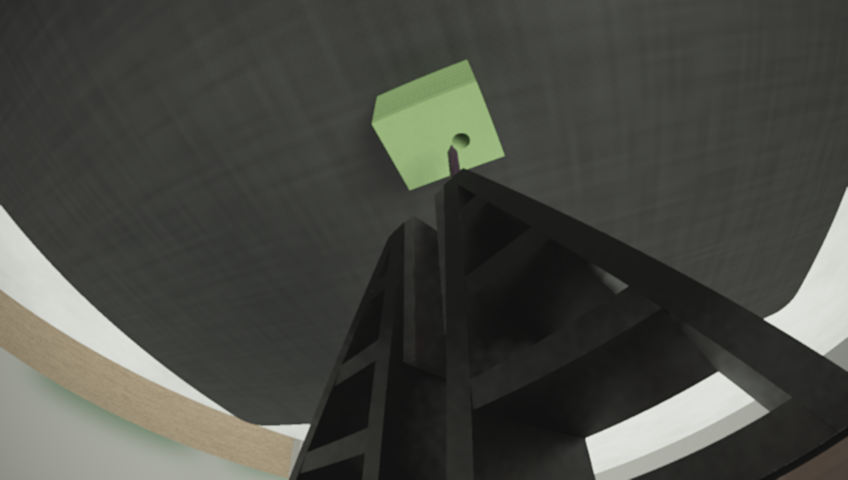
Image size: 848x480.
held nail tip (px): (451, 145)
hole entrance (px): (461, 140)
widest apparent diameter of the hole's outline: 18 px
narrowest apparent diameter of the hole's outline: 16 px
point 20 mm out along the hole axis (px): (471, 187)
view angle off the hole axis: 29°
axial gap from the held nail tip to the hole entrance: 7.0 mm
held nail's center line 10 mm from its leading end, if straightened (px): (455, 168)
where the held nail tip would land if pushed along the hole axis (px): (449, 131)
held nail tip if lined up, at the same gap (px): (464, 155)
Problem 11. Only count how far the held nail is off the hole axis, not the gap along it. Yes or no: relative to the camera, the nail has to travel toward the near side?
No
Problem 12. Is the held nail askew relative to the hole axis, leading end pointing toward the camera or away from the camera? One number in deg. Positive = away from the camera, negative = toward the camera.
0
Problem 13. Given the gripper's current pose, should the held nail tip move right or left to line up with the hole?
right
